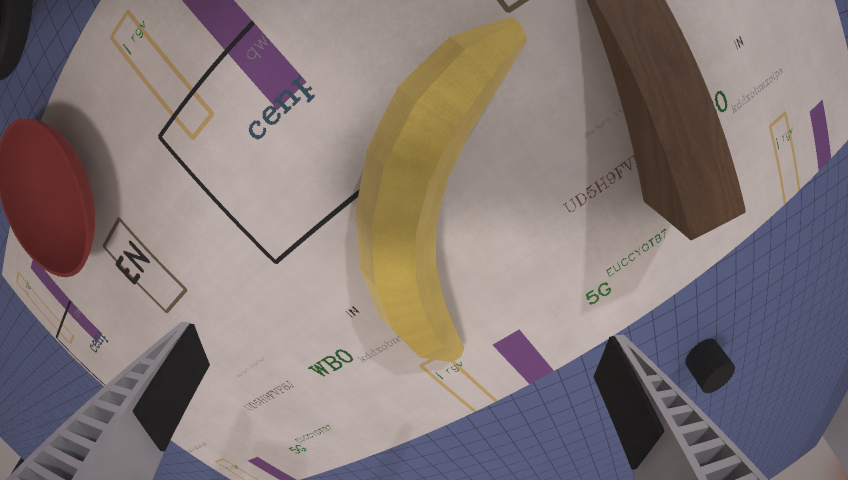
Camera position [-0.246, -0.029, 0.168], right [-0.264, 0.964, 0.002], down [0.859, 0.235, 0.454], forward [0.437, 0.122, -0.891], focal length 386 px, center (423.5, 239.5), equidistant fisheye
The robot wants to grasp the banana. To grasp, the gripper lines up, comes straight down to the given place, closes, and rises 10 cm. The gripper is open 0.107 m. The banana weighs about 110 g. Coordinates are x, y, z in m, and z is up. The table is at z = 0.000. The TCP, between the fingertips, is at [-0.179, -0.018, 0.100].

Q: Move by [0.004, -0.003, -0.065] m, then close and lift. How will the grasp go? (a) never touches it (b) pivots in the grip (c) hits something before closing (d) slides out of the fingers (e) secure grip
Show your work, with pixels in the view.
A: Open fingertips: [267, 243] and [529, 250]
Their height above the table: 0.035 m
Way in: clear.
Between the pads: nothing. They close 0.004 m short of it.
Answer: a
